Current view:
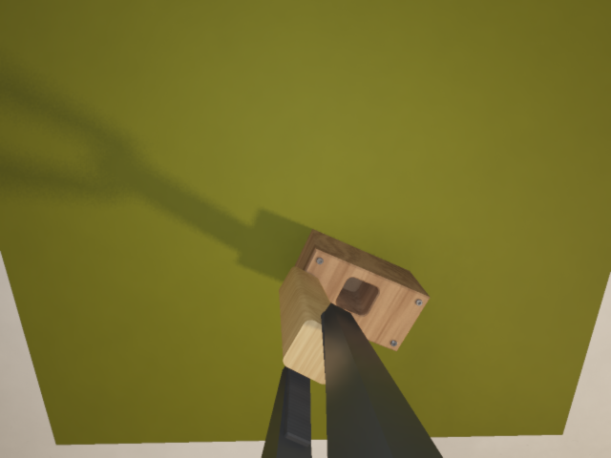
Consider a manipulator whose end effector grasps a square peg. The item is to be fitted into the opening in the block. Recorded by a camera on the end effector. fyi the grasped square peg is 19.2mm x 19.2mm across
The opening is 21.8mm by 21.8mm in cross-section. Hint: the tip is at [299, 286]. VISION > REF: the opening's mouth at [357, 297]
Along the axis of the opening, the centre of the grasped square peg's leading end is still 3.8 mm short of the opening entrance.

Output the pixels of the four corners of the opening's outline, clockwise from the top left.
[349, 275], [381, 289], [364, 317], [333, 305]

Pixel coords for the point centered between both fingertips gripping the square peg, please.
[315, 340]

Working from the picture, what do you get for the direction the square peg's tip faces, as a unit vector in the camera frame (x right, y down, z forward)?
[-0.10, -0.13, 0.99]

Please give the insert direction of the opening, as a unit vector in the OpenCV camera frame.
[-0.02, -0.30, 0.95]

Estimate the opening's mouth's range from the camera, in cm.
21.5 cm

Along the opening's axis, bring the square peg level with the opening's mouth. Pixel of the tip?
[299, 283]

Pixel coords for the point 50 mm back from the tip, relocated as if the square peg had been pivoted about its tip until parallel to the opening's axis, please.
[299, 335]

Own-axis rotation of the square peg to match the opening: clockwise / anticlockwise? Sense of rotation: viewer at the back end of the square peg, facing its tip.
Anticlockwise

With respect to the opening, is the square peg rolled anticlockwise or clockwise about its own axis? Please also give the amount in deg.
Clockwise, 6 degrees

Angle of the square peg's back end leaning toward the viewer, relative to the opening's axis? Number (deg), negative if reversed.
9

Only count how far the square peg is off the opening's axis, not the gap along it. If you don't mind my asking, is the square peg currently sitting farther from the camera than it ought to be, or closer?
closer

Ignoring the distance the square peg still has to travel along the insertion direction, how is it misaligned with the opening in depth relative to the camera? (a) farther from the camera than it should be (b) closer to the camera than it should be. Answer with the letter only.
b
